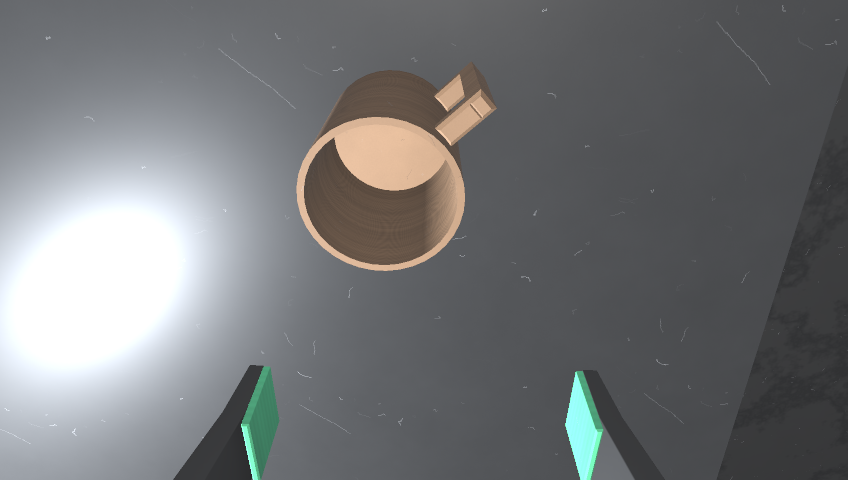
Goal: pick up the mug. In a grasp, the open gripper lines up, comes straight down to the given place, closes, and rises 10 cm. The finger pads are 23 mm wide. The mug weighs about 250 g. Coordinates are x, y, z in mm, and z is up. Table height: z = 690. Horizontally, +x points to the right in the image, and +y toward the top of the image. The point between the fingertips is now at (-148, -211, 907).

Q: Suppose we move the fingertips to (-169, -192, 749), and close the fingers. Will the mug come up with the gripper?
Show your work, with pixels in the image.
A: Open fingertips: (304, 152) and (469, 154)
Their height above the table: 59 mm
Way in: clear.
The fingers overlap it by 40 mm from their tips.
Width at the pads: 80 mm
Once gripped, the pads press on it head-on.
Weight: about 250 g
Center of mass: (396, 151), 8 mm horizontally from the middle of where it's gripped
The pads can hold that.
Answer: Yes
